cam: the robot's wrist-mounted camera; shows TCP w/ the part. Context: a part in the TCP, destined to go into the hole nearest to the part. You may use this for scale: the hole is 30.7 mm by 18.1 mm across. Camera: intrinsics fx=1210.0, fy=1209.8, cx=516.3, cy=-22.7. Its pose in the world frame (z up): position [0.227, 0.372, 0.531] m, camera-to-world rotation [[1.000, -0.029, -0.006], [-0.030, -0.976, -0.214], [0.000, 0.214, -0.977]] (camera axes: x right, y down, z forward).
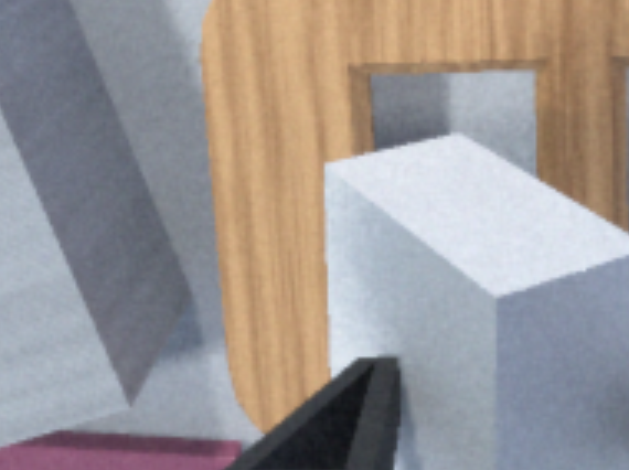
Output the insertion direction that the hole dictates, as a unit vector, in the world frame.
[0.00, 0.00, -1.00]
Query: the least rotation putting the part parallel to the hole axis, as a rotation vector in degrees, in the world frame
[-3, -34, 0]
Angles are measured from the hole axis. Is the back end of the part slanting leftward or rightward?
It slants rightward.
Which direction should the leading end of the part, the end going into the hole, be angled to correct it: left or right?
right
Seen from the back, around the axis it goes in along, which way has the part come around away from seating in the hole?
Clockwise
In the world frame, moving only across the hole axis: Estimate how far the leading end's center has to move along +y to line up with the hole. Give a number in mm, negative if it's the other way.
0
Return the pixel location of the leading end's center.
(395, 278)
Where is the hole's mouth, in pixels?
(456, 211)
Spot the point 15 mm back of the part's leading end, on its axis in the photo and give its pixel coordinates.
(478, 349)
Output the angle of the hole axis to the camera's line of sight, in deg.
23
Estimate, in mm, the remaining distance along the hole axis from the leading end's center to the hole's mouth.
17 mm
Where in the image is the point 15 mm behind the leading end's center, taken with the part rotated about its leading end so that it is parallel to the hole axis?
(378, 359)
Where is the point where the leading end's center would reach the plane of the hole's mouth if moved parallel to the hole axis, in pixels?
(410, 209)
